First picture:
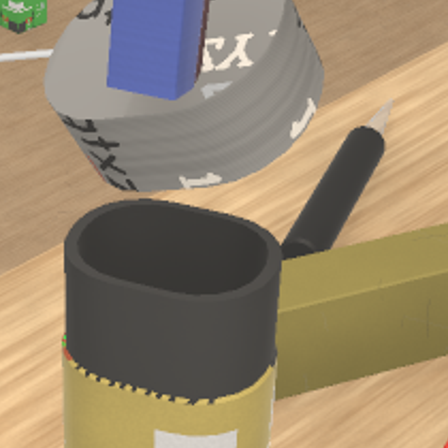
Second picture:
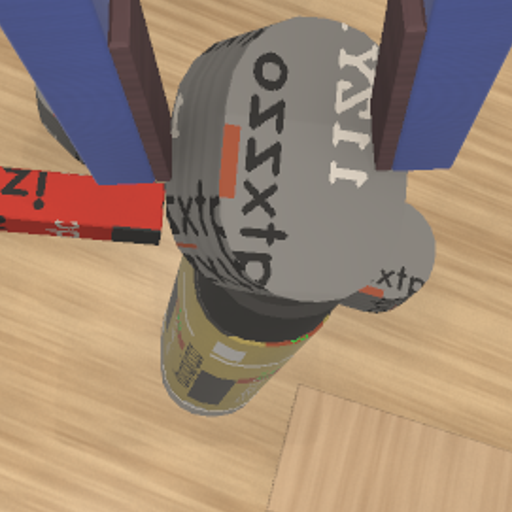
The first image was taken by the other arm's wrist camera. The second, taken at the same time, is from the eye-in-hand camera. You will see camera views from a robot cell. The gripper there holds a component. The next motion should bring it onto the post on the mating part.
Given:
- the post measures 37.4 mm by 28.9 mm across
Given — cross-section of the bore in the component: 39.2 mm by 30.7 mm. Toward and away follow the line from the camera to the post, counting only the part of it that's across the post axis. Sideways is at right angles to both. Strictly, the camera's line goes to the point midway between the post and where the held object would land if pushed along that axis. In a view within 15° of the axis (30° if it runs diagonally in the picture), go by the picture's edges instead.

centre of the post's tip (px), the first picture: [172, 247]
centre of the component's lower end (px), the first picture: [205, 113]
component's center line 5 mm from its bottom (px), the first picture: [192, 92]
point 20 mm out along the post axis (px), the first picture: [176, 144]
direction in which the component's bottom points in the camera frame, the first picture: [0.44, 0.55, 0.71]
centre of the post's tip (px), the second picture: [284, 220]
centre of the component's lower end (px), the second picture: [259, 163]
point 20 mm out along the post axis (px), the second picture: [307, 179]
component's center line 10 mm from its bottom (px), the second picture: [292, 161]
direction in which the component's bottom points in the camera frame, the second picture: [-0.50, 0.01, 0.86]
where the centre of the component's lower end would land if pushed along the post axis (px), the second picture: [239, 210]
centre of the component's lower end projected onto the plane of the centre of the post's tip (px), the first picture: [199, 226]

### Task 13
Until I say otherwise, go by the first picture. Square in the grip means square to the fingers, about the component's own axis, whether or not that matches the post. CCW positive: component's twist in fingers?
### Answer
-9°

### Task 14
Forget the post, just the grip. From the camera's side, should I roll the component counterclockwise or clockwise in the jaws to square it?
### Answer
counterclockwise

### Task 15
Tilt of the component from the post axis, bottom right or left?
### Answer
right

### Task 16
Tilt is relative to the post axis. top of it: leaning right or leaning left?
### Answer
left

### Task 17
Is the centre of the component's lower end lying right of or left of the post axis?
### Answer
right

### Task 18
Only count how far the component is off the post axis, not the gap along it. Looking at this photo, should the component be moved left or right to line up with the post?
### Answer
It should be moved left.

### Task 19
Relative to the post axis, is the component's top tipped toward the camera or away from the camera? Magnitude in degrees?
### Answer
15° toward

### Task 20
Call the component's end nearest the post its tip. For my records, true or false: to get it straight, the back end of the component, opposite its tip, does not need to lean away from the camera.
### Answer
False

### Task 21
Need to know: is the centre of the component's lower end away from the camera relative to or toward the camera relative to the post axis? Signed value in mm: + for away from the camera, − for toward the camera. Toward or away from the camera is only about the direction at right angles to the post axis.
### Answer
+7.4

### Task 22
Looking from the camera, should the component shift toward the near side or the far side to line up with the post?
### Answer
Near side

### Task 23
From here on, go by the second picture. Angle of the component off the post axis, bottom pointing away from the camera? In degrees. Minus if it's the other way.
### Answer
+9

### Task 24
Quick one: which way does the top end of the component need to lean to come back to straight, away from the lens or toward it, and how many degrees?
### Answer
Away from the lens, 9°
